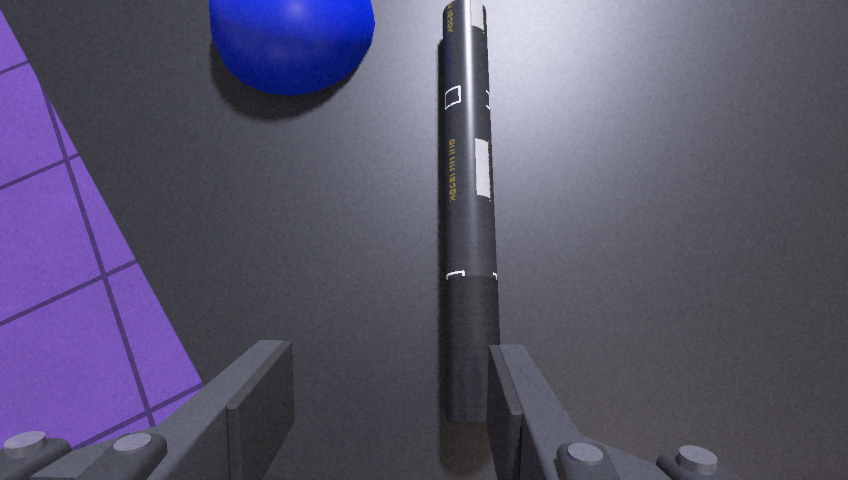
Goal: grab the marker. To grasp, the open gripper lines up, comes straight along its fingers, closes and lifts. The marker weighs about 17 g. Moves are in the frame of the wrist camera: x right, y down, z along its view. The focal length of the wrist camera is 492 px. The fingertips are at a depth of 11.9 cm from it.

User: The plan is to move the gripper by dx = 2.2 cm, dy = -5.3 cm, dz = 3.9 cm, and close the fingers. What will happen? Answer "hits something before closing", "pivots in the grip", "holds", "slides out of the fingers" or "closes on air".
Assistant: holds

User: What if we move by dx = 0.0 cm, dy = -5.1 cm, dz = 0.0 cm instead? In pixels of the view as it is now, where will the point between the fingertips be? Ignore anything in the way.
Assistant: [390, 174]

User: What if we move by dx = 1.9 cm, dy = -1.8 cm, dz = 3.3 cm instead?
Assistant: [457, 295]

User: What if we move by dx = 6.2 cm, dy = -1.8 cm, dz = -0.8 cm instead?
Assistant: [660, 314]
